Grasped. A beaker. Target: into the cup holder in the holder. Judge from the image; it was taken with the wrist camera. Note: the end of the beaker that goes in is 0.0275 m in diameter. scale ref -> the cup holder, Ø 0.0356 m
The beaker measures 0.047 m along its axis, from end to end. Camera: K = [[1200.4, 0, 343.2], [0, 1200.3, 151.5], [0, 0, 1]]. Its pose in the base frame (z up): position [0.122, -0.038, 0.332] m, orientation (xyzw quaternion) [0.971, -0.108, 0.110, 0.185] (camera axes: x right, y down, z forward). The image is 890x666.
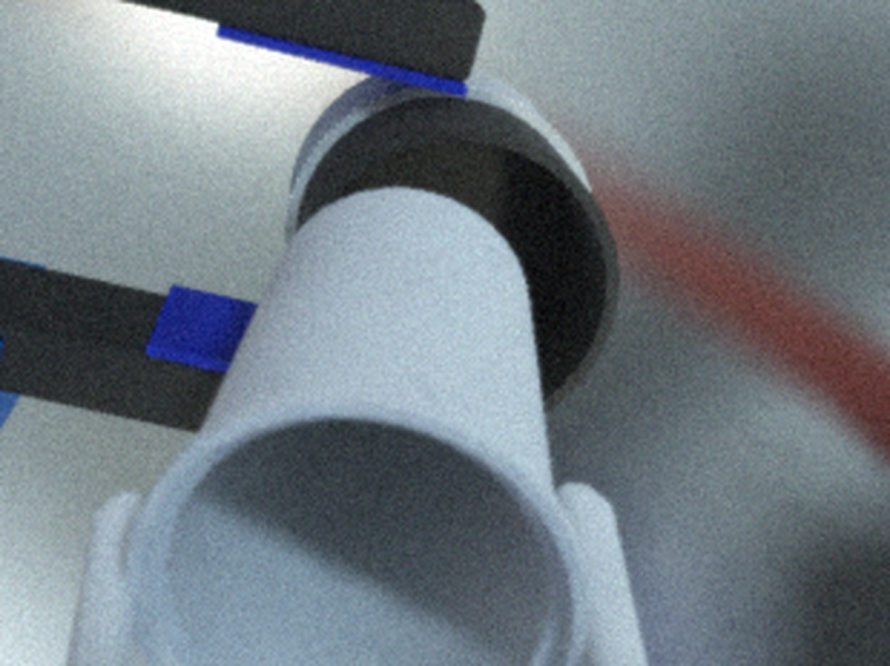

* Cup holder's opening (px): [454, 289]
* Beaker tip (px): [398, 309]
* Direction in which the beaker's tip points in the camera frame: [0.11, -0.32, 0.94]
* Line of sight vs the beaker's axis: 26.2°
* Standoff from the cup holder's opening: 11.9 mm
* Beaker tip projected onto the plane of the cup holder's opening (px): [393, 273]

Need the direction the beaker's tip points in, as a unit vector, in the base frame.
[0.35, -0.09, -0.93]

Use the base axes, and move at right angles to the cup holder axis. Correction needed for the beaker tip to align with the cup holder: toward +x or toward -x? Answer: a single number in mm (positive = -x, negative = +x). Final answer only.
-6.4

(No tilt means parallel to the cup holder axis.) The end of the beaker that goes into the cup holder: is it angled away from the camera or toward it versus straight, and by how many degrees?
Toward the camera, 4.1°

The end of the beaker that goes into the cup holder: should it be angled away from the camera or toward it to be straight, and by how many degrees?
Away from the camera, 4.1°

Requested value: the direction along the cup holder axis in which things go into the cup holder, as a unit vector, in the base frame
[0.22, -0.17, -0.96]

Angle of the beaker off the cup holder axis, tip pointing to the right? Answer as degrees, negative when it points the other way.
+7.7

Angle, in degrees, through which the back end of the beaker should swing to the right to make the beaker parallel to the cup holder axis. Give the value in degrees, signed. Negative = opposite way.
+7.7

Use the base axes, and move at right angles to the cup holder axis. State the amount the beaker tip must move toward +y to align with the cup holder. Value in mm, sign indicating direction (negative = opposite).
-3.1

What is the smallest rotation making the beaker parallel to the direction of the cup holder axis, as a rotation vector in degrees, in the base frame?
[-4, 7, -2]

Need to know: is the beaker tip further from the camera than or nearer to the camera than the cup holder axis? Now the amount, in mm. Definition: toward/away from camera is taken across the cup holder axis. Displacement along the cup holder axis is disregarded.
3.4 mm nearer

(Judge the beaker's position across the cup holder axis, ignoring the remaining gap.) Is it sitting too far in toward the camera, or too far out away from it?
Too far in toward the camera
